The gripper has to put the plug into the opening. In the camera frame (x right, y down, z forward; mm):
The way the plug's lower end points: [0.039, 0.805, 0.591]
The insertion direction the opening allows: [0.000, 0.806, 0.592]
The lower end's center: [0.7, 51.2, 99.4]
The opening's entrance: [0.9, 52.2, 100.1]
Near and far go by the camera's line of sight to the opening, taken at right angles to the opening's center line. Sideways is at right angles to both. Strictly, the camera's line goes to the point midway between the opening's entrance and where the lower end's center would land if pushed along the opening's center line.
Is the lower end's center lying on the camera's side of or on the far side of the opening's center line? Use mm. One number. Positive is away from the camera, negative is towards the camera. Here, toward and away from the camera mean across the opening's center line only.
+0.1
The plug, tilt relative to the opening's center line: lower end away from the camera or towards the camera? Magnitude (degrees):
0°
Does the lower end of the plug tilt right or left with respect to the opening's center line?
right
